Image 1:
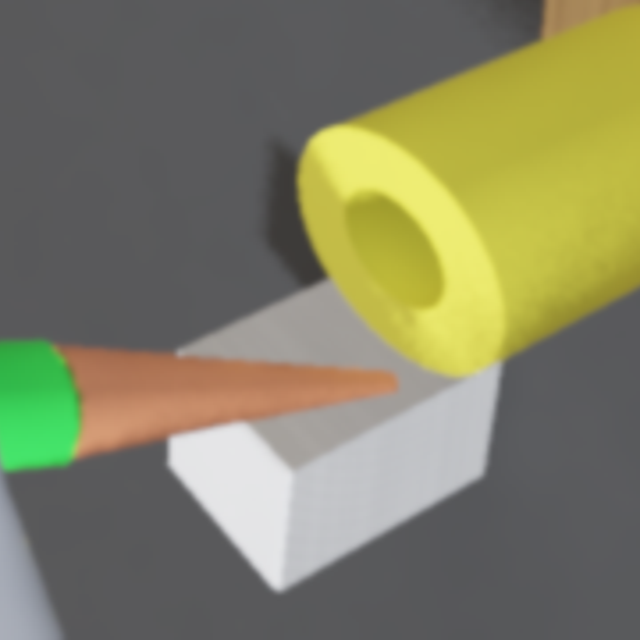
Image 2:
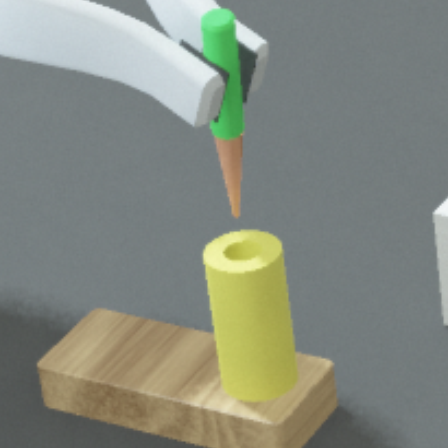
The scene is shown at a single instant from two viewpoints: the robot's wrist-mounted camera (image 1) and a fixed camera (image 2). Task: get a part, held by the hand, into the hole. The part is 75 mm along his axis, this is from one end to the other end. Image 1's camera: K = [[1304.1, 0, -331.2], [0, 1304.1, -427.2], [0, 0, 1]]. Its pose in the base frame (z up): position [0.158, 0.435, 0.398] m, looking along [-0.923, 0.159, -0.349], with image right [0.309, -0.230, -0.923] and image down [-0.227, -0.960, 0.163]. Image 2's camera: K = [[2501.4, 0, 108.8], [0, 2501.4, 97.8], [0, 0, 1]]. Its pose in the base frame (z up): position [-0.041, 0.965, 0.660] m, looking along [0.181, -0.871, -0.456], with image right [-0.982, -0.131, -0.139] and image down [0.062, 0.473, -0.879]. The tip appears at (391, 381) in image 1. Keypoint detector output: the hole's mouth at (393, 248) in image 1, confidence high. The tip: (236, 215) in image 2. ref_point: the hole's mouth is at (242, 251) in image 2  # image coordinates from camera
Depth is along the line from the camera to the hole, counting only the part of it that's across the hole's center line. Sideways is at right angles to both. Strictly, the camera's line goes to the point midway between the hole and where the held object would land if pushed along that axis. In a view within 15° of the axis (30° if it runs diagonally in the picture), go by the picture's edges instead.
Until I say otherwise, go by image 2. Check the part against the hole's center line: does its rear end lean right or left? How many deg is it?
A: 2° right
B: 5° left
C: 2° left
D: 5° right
A
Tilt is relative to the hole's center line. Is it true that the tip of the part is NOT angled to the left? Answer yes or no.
no
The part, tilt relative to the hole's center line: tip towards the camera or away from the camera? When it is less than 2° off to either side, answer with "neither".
Away
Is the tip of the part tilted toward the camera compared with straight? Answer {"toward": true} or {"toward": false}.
{"toward": false}
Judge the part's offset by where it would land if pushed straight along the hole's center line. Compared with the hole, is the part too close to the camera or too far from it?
Too far
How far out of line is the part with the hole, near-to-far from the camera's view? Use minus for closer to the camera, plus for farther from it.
+9 mm
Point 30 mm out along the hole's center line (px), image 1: (141, 366)
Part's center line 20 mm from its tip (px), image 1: (198, 392)
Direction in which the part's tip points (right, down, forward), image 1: [0.97, 0.09, 0.23]
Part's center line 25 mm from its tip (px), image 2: (230, 152)
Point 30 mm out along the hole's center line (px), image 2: (230, 156)
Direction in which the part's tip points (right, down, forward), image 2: [0.10, 0.72, 0.69]
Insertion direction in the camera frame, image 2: [0.14, 0.88, 0.46]
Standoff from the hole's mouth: 6 mm
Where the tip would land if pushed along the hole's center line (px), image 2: (238, 234)
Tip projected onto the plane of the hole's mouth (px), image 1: (441, 355)
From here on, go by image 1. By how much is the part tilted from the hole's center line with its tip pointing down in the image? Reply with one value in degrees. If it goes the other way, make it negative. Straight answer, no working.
16
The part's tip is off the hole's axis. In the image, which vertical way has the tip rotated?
Down
